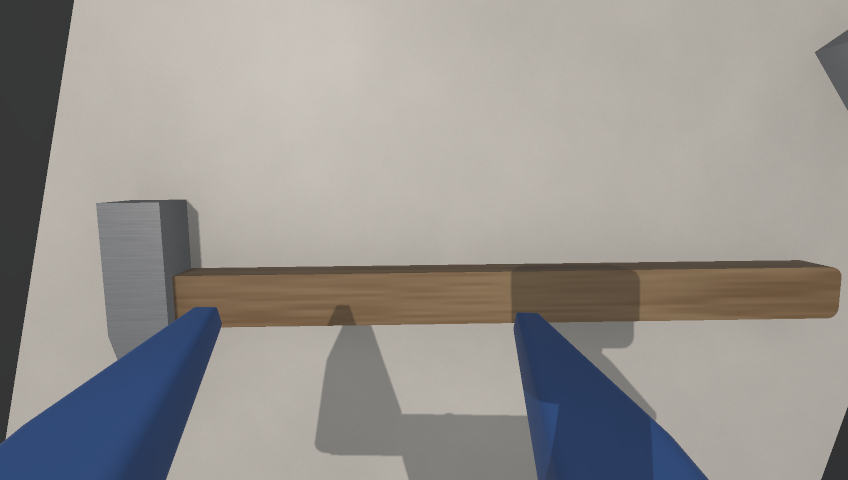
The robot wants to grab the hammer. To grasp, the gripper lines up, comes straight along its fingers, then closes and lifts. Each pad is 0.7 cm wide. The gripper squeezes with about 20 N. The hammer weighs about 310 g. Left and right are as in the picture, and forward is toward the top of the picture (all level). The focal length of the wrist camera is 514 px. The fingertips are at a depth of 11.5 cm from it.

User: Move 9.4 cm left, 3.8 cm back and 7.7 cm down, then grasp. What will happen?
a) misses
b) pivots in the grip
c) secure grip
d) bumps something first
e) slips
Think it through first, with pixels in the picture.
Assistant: Open fingertips: (51, 358) and (227, 361)
Their height above the table: 1.7 cm
Way in: clear.
The fingers overlap it by 0.8 cm from their tips.
Width at the pads: 1.6 cm
Once gripped, the pads press on it about 15° from head-on.
Weight: about 310 g
Center of mass: (209, 291)
The pads can hold that.
Answer: c

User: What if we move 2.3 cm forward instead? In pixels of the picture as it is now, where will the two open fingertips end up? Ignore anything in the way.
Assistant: (214, 211) and (517, 217)

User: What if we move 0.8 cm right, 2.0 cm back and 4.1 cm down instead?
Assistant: (298, 343) and (512, 346)
